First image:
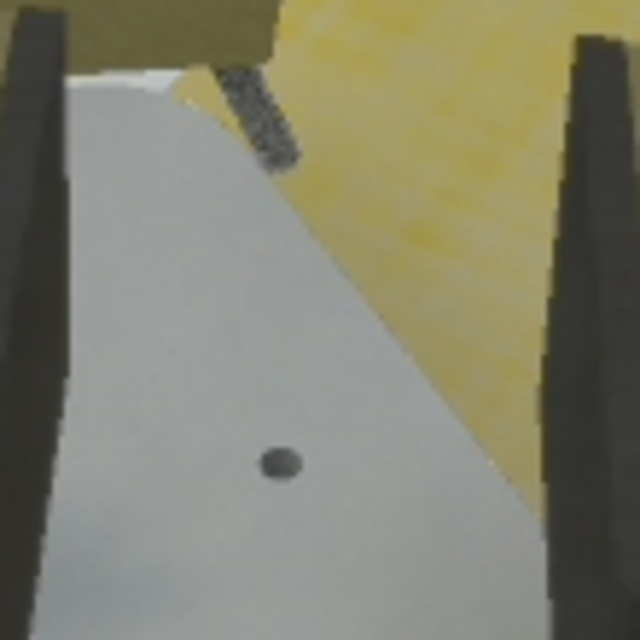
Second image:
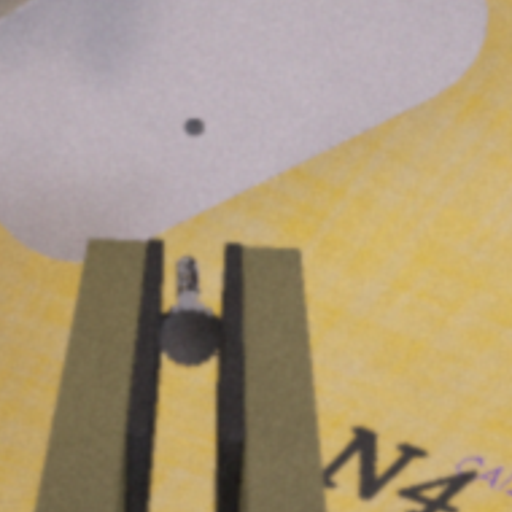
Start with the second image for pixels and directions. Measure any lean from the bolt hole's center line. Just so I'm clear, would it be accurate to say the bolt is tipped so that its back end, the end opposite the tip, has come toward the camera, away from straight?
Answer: Yes
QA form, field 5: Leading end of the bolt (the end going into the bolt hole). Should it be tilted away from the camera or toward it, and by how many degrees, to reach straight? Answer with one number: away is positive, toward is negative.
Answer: -22°
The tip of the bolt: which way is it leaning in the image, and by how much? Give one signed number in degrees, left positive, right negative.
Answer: 2°
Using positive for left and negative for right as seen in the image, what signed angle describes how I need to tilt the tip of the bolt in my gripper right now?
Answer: -2°
